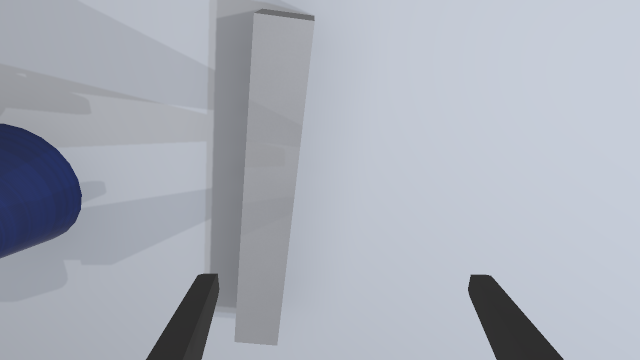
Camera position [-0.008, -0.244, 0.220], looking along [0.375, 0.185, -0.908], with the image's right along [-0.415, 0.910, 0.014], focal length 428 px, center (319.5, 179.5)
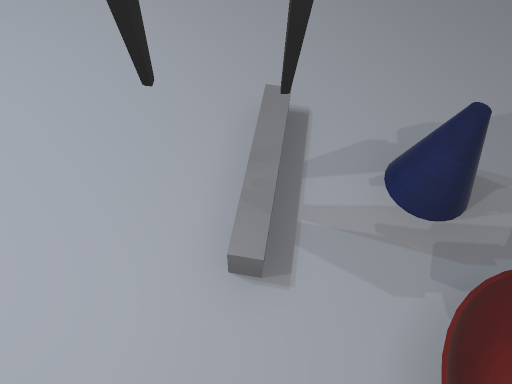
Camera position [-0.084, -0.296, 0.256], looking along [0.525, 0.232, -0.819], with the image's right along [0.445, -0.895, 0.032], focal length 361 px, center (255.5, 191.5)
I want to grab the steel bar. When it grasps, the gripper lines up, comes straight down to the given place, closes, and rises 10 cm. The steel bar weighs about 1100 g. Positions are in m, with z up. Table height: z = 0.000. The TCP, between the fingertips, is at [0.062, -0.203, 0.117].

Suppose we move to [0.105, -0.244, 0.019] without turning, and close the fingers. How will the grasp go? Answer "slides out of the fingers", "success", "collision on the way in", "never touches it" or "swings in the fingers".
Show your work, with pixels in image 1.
Open fingertips: [155, 197] and [298, 198]
Their height above the table: 0.019 m
Way in: clear.
The fingers overlap it by 0.013 m from their tips.
Width at the pads: 0.025 m
Once gripped, the pads press on it head-on.
Weight: about 1100 g
Center of mass: [270, 194], 0.001 m horizontally from the middle of where it's gripped
The pads can hold that.
Answer: success
